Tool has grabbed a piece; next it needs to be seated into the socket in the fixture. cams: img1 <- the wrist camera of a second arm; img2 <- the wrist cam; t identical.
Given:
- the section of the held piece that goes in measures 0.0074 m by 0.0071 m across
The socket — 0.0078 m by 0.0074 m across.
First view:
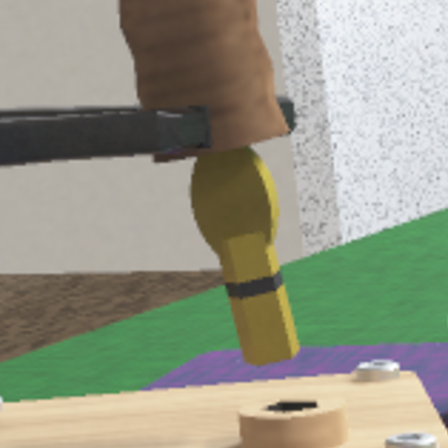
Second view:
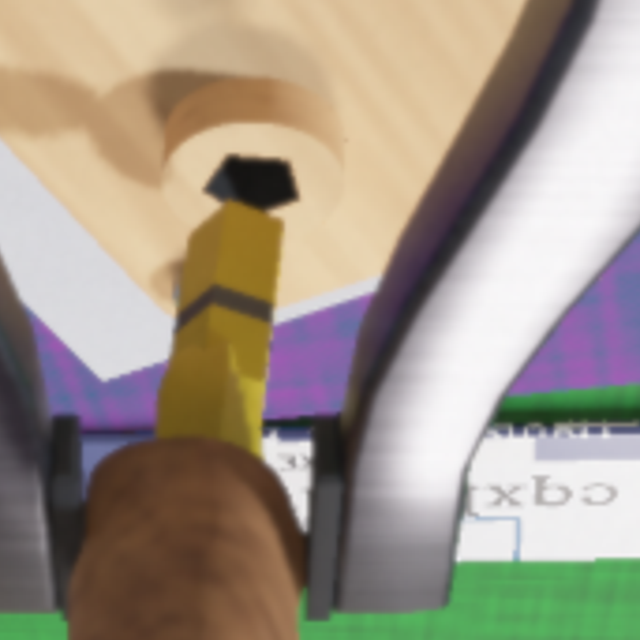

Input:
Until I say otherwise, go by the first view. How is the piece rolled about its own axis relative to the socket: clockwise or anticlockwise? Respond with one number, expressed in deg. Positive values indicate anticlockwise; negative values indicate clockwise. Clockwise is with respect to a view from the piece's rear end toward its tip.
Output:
-14
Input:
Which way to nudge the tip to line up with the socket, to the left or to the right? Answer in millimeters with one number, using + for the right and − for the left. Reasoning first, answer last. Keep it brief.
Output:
Tip at [273, 358], socket at [291, 406]
Gap along the axis ≈ 6.3 mm
Pushed straight in, it lands at [278, 407]
Its miss has a component of 12.9 px to the left
Scale that way ≈ 7.81 px/mm
Offset = 12.9 / 7.81 = 1.7 mm
Answer: 1.7
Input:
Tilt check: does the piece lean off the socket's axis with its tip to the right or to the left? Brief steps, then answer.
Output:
Tip at [273, 358]
30 mm back along its center line: [217, 132]
If it were straight, that would be at [247, 127]
The difference has a component of 30.5 px to the left
At about 7.75 px/mm, that's 30.5 / 7.75 = 3.9 mm
Its rear end leans asin(3.9 / 30) = 7° that way, so its tip points to the right
Answer: Right
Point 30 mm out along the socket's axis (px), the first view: [265, 174]
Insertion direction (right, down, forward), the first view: [0.10, 0.99, -0.04]
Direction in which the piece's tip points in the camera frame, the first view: [0.24, 0.97, -0.04]
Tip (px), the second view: [241, 236]
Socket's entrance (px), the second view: [253, 185]
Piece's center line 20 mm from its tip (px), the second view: [212, 436]
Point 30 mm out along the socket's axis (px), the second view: [243, 513]
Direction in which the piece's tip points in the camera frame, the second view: [0.11, -0.78, 0.62]
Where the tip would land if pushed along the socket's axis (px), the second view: [243, 172]
